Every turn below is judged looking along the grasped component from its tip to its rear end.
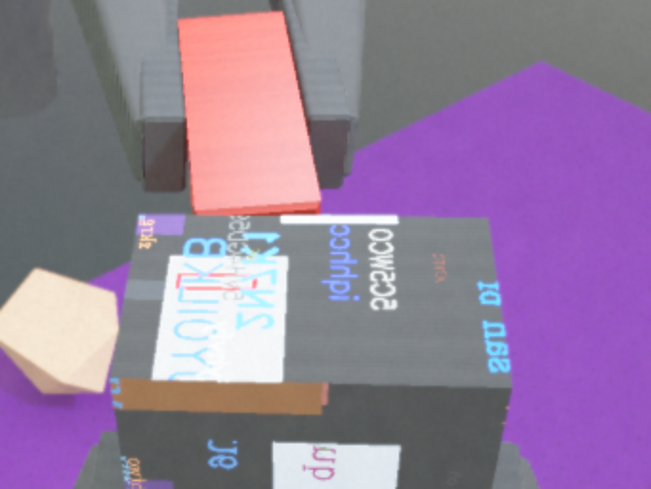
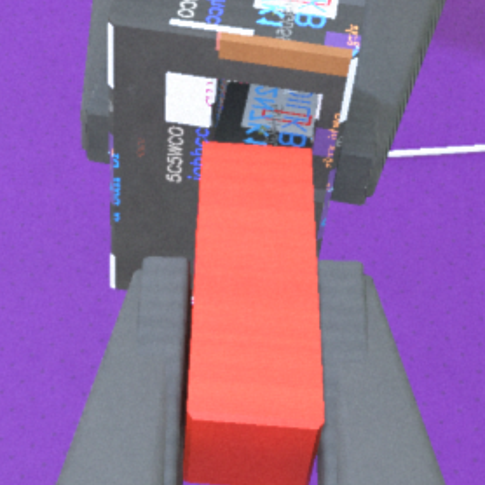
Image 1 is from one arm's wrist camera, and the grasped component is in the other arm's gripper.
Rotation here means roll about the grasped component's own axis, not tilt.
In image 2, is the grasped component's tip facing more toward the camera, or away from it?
away
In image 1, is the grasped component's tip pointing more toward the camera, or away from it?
toward
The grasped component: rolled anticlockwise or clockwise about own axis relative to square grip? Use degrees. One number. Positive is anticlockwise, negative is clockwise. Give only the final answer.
+4
